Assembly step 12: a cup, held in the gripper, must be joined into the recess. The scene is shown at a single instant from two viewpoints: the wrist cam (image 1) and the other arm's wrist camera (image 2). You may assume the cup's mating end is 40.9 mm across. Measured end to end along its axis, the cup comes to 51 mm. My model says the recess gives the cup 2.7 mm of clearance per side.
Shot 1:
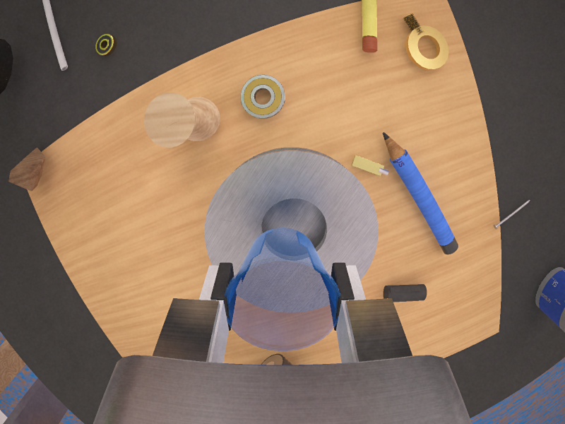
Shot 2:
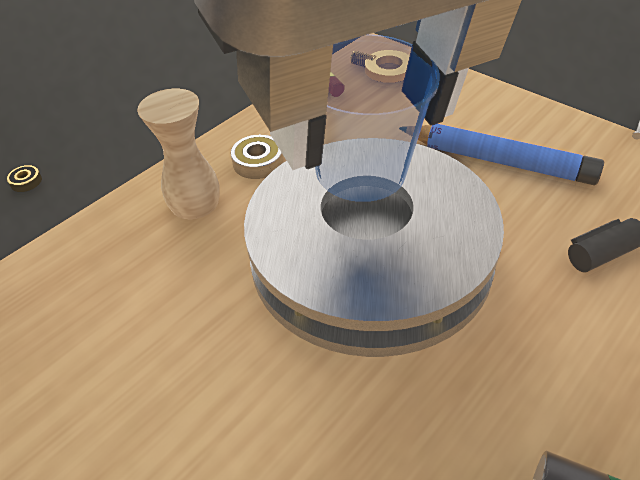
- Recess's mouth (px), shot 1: (294, 230)
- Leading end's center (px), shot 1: (282, 258)
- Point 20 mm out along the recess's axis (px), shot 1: (294, 241)
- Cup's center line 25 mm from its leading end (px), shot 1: (282, 280)
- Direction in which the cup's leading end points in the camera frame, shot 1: [0.00, -0.34, 0.94]
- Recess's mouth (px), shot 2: (366, 205)
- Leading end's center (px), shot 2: (360, 169)
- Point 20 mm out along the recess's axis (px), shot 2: (367, 175)
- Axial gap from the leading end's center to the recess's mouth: 31.0 mm
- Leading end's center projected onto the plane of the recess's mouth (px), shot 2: (360, 218)
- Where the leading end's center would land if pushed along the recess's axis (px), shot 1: (283, 238)

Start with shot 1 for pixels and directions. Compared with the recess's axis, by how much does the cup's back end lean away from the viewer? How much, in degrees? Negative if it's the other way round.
2.7

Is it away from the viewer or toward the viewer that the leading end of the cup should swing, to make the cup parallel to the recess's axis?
Away

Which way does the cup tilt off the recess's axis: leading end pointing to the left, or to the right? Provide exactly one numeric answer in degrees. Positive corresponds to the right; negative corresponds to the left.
-1.1

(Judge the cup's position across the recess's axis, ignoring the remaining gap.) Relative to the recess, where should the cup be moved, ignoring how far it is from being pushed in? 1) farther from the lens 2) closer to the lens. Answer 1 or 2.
2

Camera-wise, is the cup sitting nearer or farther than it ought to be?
farther
